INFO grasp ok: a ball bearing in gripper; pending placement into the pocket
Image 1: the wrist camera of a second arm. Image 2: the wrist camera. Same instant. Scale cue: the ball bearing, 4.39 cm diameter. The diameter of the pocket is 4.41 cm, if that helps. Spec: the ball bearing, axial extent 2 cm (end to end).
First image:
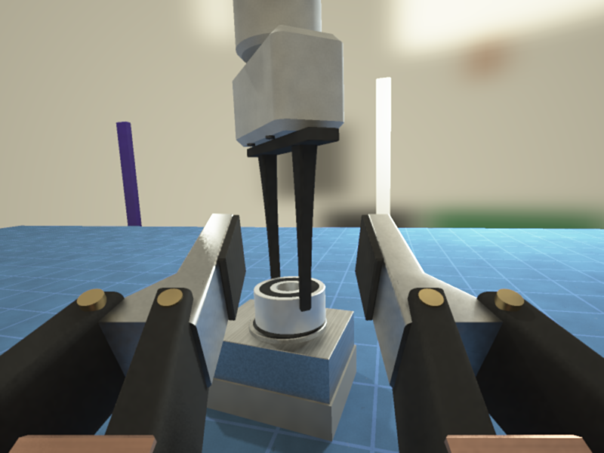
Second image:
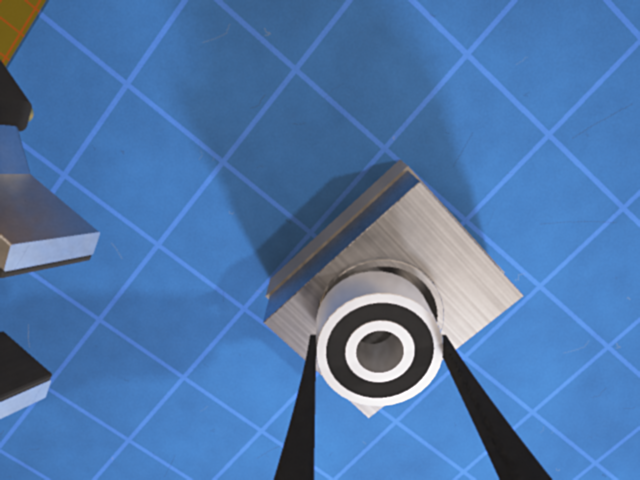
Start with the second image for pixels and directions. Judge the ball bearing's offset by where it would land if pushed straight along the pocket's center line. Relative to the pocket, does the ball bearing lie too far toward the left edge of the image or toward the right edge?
It lies too far toward the left edge.
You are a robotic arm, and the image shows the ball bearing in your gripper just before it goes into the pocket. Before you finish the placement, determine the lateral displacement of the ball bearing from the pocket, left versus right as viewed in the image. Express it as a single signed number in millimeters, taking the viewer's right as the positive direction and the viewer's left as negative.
-3.4 mm
